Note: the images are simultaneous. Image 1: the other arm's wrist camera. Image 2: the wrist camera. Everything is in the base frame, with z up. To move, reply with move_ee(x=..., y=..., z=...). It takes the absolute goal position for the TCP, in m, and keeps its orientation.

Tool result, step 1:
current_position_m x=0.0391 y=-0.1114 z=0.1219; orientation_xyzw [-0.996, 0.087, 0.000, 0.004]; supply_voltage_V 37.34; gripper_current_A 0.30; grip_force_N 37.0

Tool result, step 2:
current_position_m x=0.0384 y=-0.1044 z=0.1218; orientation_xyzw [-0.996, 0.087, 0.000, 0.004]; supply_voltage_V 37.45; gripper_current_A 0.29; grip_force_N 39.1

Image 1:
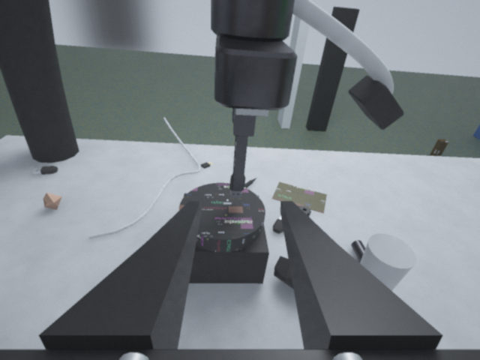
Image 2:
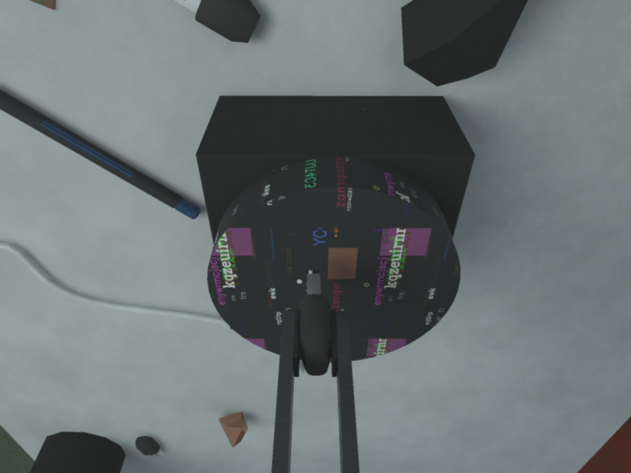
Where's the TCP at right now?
x=0.0384 y=-0.1044 z=0.1218
